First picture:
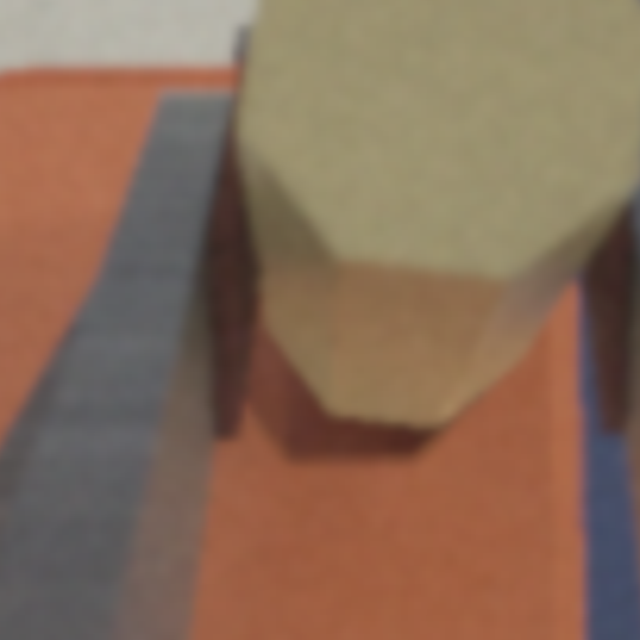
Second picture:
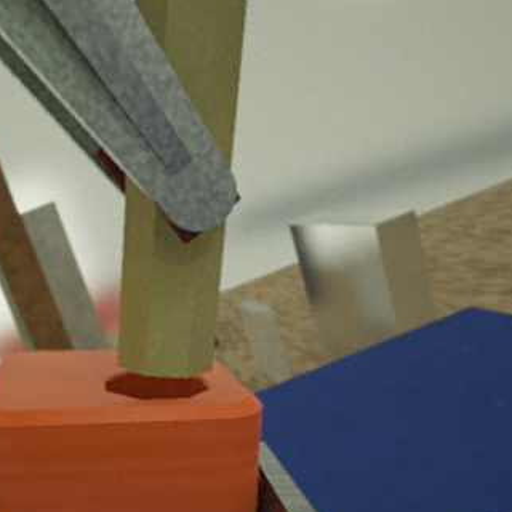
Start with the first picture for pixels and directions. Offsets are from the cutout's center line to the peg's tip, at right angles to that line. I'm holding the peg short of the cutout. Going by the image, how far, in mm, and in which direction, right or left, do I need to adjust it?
2.6 mm, left

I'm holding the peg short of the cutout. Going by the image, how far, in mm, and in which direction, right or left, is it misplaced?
2.6 mm, right

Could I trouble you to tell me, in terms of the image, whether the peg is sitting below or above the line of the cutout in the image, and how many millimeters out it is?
Above, 0.8 mm

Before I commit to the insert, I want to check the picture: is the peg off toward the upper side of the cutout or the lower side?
It's off toward the upper side in the picture.

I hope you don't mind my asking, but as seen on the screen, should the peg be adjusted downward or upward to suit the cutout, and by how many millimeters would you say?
Downward, 0.8 mm

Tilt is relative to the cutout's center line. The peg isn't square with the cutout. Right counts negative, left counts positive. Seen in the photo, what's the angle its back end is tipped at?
-3°

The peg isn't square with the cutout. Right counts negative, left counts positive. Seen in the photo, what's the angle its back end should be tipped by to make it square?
3°

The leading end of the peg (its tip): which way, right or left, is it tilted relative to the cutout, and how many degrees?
Left, 3°

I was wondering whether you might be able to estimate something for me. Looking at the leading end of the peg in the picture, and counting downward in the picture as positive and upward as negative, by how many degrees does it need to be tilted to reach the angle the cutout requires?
-3°

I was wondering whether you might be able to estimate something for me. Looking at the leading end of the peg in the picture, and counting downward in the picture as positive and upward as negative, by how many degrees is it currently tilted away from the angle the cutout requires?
+3°

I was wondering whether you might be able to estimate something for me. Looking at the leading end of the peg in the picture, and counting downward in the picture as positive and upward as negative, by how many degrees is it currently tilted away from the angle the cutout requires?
+3°
